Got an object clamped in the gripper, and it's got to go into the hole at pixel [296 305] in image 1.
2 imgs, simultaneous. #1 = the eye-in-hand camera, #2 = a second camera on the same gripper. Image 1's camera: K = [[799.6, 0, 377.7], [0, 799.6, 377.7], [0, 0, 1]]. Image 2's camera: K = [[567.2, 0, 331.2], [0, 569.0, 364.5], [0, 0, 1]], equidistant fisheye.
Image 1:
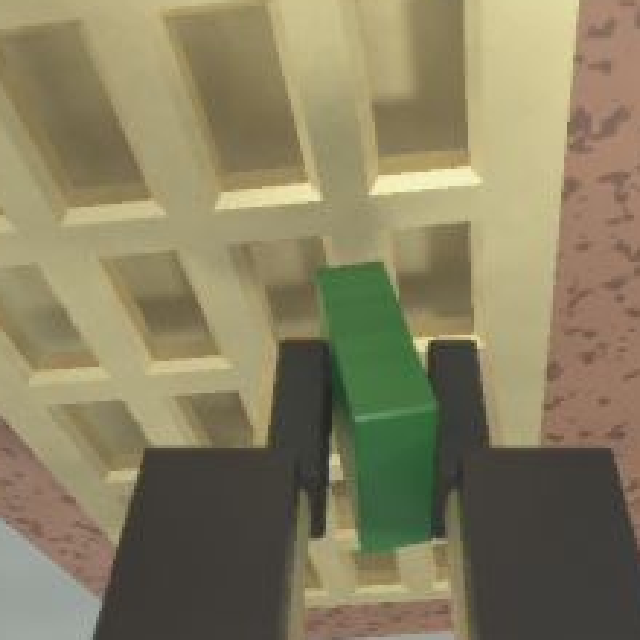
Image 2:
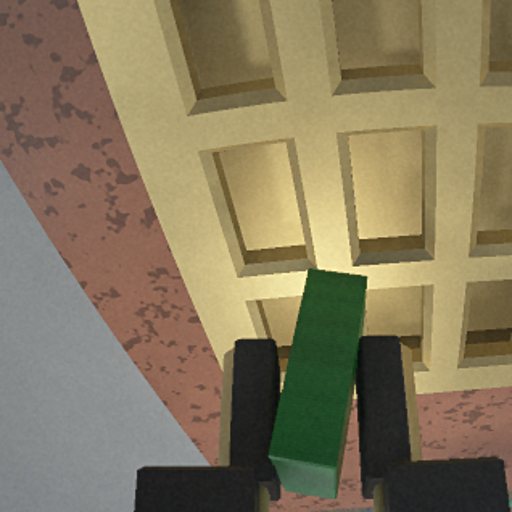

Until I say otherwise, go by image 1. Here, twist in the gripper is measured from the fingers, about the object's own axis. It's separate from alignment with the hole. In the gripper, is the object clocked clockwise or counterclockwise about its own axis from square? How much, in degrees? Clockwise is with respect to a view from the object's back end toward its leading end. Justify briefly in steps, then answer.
Across its leading end, its midline runs from (320, 336) to (383, 327)
Square in the fingers, that would run from (320, 335) to (383, 328)
So it's rolled about 1° counterclockwise
Answer: counterclockwise, 1°
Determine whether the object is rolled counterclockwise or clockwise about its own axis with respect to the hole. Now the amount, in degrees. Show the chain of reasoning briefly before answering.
Across its leading end, its midline runs from (320, 336) to (383, 327)
Matched to the hole, that would run from (320, 339) to (383, 324)
So it's rolled about 7° clockwise
Answer: clockwise, 7°
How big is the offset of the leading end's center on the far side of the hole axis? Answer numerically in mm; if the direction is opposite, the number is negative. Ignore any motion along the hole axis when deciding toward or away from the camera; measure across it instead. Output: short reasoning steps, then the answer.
Image 1: leading end at (352, 332), hole at (296, 305)
Image 2: leading end at (338, 307), hole at (390, 201)
Let g be the gap along the axis, d the offset away from image 1's camera, and s the offset to the right in image 1
s ≈ 9.9 mm
In image 1 it looks 3.7 mm out along the axis: 0.75 g + 0.67 d - 0.03 s = 3.7
In image 2 it looks 18.9 mm out along the axis: 0.61 g - 0.76 d - 0.21 s = 18.9
Solving: g = 17.5 mm, d = -13.6 mm
Answer: -13.6
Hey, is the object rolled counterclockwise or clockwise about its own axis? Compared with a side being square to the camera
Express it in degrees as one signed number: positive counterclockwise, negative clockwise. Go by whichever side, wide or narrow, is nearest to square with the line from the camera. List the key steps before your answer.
Across its leading end, its midline runs from (320, 336) to (383, 327)
Square to the camera, that would run from (321, 340) to (382, 323)
So it's rolled about 10° clockwise
Answer: -10
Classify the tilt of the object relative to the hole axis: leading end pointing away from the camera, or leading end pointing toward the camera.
away
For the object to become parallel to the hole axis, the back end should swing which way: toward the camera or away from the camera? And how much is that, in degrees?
away, 14°
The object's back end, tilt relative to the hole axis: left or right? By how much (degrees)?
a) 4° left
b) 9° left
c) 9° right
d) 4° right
c
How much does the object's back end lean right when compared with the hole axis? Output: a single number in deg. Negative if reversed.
9
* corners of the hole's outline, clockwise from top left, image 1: (239, 251), (320, 244), (346, 352), (276, 358)
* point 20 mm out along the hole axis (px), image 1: (292, 391)
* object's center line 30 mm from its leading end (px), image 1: (389, 461)
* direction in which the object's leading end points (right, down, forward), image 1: [-0.20, -0.63, 0.75]
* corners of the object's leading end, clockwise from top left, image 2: (308, 266), (367, 274), (362, 341), (314, 334)
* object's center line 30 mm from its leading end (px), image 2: (311, 456)
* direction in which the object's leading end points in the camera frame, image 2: [0.16, -0.90, 0.40]
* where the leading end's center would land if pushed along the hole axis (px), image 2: (336, 248)
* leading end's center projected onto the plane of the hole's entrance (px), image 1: (352, 256)
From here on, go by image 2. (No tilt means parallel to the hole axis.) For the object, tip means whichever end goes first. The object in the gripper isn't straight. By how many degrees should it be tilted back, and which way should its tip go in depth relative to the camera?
12°, tip away from the camera
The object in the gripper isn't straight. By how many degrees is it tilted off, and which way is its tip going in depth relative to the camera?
12°, tip toward the camera
